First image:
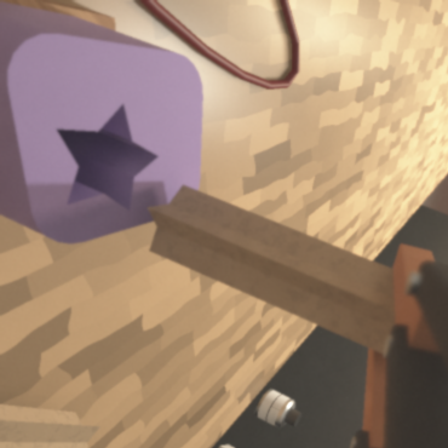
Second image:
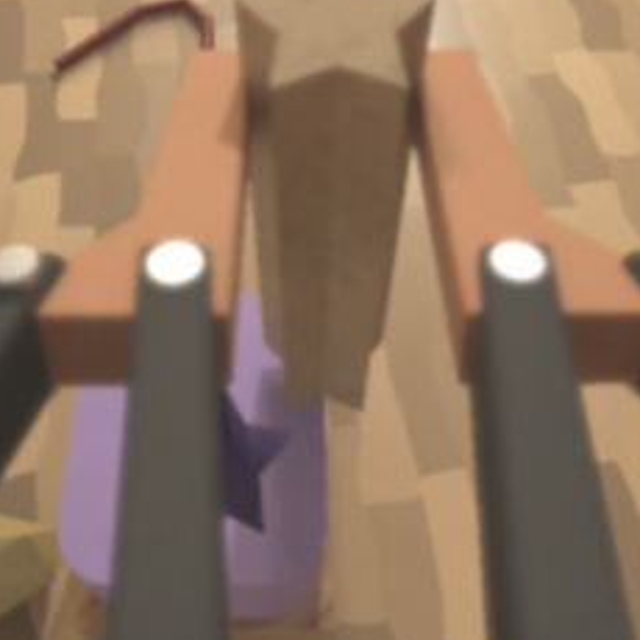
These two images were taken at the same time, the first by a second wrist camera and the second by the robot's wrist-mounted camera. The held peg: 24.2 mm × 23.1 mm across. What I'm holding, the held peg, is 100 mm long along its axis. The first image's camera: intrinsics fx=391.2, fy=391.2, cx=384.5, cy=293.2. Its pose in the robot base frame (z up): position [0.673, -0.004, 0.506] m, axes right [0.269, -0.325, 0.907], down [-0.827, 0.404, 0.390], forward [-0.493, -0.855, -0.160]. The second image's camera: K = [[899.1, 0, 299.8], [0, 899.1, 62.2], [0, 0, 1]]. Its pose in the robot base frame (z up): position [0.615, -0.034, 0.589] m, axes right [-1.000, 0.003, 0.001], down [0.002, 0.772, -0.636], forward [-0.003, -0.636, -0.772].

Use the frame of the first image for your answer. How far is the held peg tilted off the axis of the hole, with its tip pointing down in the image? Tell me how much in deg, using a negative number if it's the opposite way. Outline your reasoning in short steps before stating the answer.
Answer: Tip at (173, 221)
50 mm back along its center line: (305, 277)
If it were straight, that would be at (304, 278)
The difference has a component of 2.2 px up in the image
At about 3.18 px/mm, that's 2.2 / 3.18 = 0.7 mm
Its back end leans asin(0.7 / 50) = 1° that way, so its tip points down in the image
Final answer: +1
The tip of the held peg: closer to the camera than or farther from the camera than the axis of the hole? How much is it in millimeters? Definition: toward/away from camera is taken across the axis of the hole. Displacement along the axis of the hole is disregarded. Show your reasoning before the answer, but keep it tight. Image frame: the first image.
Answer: The first image: tip at (173, 221), hole at (110, 162)
The second image: tip at (323, 361), hole at (217, 460)
Let g be the gap along the axis, d the offset away from the first image's camera, and s the offset downward in the first image
s ≈ 8.7 mm
In the first image it looks 21.2 mm out along the axis: 0.68 g + 0.73 d - 0.03 s = 21.2
In the second image it looks 25.0 mm across the axis (right is positive): 0.74 d + 0.67 s = 25.0
Solving: g = 3.7 mm, d = 25.9 mm
Final answer: 25.9 mm farther
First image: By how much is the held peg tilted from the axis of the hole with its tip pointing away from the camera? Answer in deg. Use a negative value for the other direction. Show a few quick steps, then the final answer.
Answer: Tip at (173, 221)
50 mm back along its center line: (305, 277)
If it were straight, that would be at (304, 278)
The difference has a component of 0.7 px farther from the camera
At about 1.15 px/mm, that's 0.7 / 1.15 = 0.6 mm
Its back end leans asin(0.6 / 50) = 1° that way, so its tip points closer to the camera
Final answer: -1
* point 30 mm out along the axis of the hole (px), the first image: (202, 201)
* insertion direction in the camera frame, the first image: [-0.91, -0.39, 0.16]
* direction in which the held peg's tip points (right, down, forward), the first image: [-0.91, -0.38, 0.15]
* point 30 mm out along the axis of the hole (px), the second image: (204, 407)
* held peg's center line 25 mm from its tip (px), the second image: (325, 306)
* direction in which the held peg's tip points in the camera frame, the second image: [0.00, 0.65, 0.76]
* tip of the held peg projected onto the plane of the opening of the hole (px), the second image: (323, 368)
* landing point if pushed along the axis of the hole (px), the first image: (164, 217)
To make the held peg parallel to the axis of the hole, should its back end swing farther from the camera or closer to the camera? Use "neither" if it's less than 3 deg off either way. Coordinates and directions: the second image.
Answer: neither
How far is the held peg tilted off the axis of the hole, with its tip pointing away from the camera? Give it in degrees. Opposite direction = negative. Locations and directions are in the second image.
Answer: -1
